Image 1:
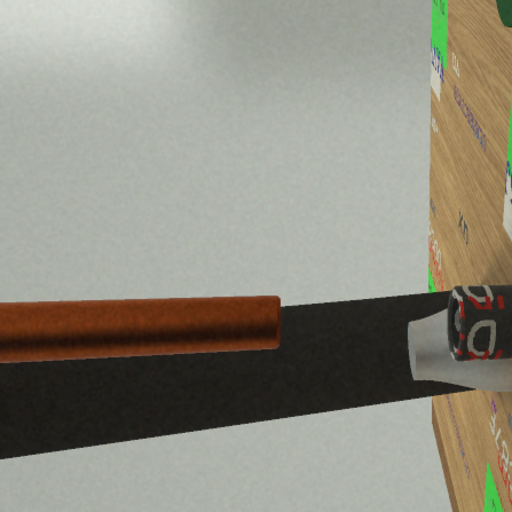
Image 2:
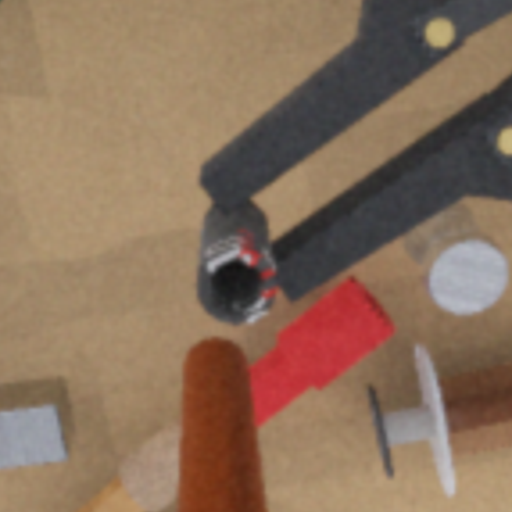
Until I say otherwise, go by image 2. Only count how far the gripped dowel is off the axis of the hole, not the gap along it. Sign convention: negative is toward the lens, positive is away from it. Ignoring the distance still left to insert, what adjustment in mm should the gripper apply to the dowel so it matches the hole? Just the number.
-1.3
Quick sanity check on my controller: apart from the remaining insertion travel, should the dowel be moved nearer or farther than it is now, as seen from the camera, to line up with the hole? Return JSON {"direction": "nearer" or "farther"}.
{"direction": "nearer"}
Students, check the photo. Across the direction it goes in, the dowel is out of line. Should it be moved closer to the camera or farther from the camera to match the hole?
Closer
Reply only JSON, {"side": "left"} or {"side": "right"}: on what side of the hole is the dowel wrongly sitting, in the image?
{"side": "left"}
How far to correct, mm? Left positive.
-3.0 mm
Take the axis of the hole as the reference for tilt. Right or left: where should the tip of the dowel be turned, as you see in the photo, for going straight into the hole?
right
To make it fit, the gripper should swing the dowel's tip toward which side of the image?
Right
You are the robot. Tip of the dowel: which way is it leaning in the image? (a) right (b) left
b
